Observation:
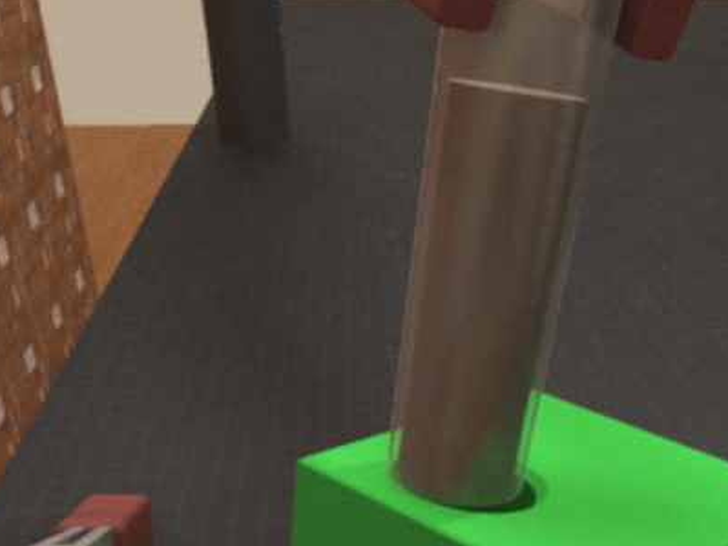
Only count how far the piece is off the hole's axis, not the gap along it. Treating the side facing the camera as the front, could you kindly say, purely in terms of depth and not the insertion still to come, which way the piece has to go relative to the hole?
Toward the back

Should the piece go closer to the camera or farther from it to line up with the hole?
Farther

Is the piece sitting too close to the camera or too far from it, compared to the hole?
Too close

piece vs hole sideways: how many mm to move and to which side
3.3 mm, right

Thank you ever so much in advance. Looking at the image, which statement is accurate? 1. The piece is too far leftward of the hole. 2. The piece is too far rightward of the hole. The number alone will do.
1

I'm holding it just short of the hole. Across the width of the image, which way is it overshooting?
To the left.
